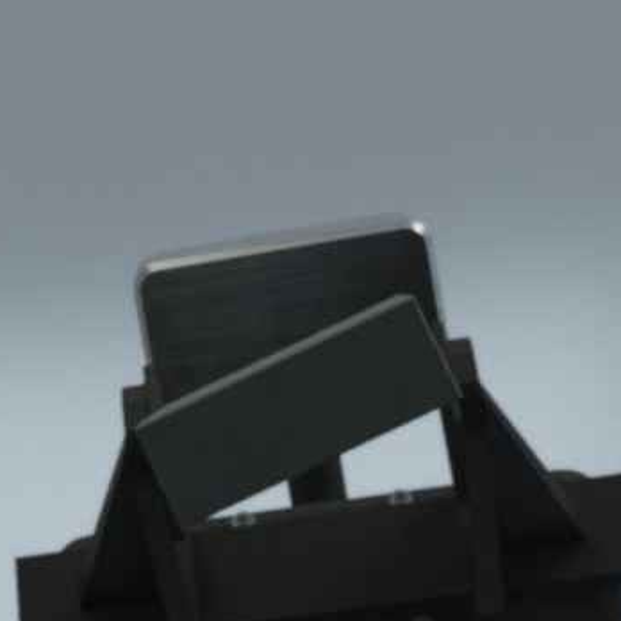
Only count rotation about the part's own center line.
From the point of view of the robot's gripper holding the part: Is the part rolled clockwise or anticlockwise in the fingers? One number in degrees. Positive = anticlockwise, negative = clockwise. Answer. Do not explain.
-17.1
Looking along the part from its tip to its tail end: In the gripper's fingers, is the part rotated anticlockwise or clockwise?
Anticlockwise
